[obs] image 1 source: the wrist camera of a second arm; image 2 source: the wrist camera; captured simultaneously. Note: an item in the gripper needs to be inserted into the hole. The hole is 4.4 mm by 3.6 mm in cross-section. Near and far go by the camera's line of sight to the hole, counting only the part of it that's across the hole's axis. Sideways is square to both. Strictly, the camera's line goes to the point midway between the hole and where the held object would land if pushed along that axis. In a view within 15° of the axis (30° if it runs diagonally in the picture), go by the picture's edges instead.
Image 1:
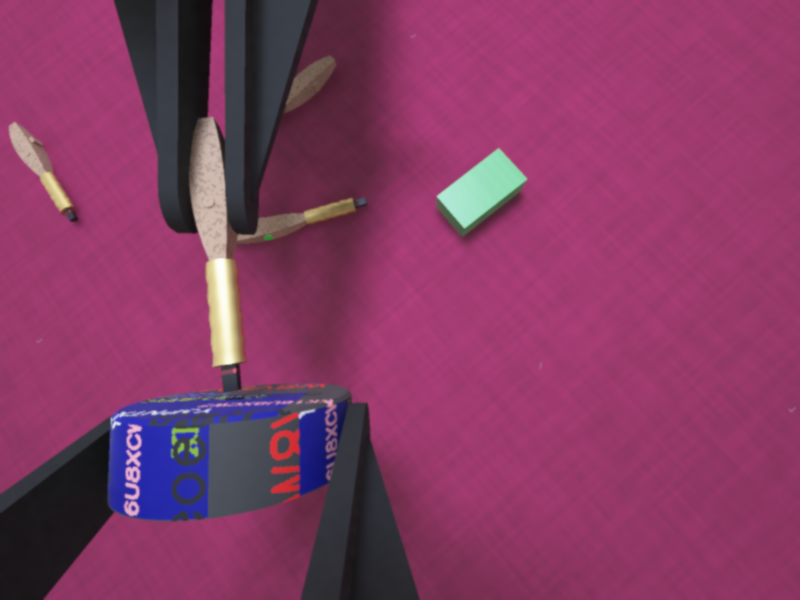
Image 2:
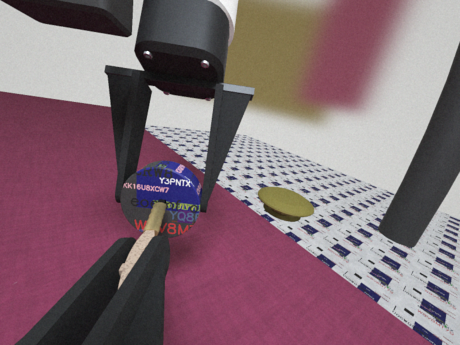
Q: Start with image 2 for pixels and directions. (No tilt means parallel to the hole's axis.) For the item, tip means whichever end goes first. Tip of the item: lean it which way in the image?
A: Right
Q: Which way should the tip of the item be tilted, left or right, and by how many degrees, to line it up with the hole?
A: Right, 9 degrees
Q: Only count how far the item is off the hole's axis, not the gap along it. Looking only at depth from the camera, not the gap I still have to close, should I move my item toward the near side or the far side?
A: Toward the far side.
